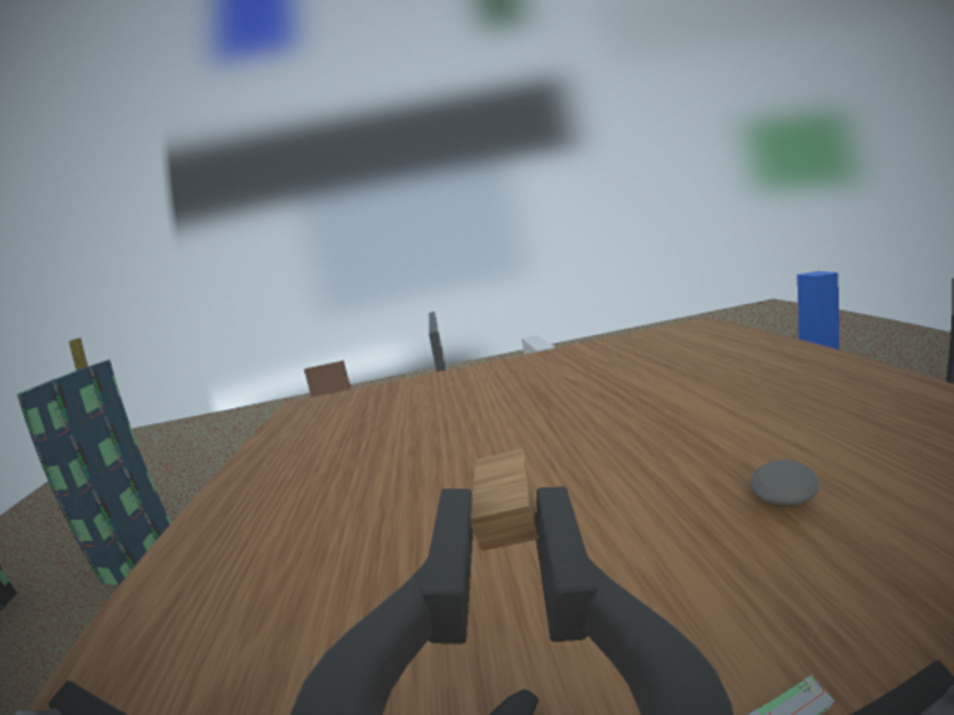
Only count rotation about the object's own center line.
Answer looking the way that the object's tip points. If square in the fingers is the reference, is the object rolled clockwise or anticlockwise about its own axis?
Anticlockwise
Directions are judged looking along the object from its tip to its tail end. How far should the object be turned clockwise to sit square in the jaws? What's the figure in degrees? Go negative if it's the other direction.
-15
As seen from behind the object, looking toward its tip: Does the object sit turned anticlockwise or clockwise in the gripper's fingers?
Anticlockwise
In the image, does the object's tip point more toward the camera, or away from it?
Away
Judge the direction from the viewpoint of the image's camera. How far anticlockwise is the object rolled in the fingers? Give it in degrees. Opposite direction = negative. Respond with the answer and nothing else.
15
